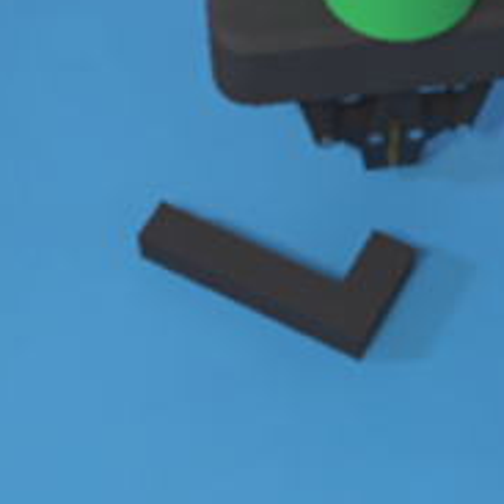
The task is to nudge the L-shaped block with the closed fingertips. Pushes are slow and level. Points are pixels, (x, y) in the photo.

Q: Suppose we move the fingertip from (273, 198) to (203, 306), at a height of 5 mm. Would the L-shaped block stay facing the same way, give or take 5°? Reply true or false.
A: false
